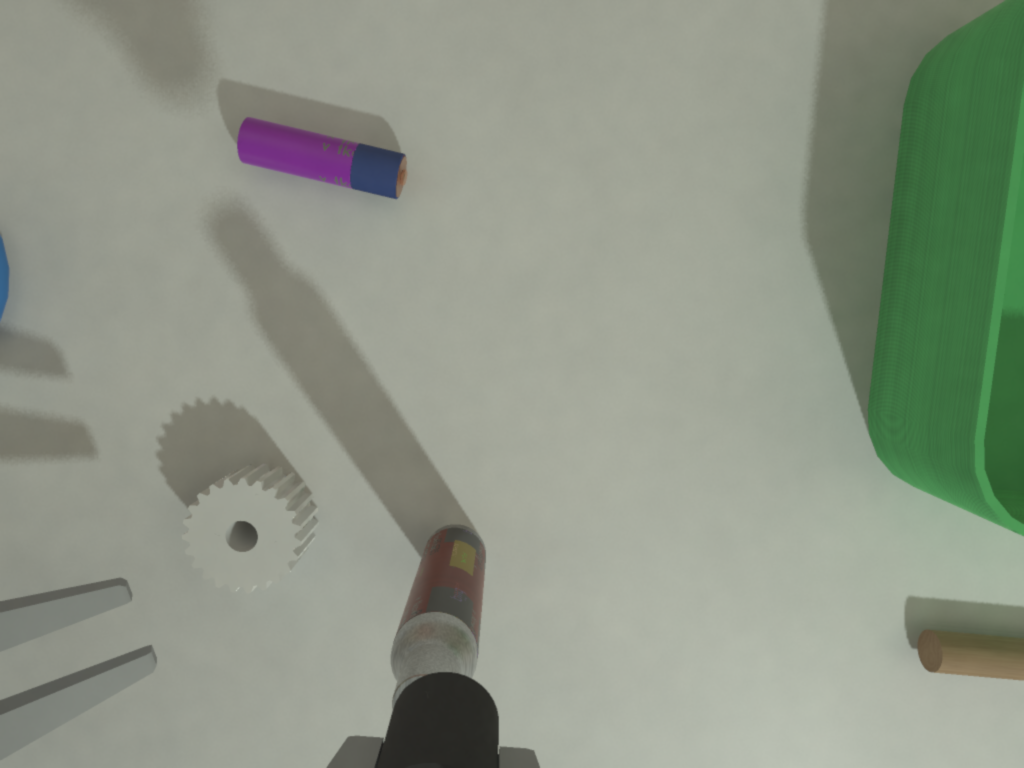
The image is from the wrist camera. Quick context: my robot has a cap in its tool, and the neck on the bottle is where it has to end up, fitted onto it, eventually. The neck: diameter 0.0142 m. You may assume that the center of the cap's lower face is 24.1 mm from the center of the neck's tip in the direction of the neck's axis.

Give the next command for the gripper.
Move the cap 4.6 mm left and 12.5 mm away from the camera. Then slide it straight on.
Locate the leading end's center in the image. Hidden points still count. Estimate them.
[445, 721]
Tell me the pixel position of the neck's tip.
[424, 705]
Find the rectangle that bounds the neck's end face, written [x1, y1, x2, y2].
[391, 674, 456, 735]
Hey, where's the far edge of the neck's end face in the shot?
[419, 735]
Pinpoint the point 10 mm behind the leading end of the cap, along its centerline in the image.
[440, 757]
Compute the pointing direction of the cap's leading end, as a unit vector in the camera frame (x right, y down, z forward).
[-0.01, -0.12, 0.99]
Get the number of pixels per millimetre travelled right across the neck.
4.6
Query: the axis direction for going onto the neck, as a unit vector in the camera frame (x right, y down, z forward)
[-0.01, -0.11, 0.99]
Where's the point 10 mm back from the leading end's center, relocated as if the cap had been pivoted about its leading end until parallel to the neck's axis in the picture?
[440, 756]
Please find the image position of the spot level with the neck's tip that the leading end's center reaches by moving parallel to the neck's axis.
[455, 654]
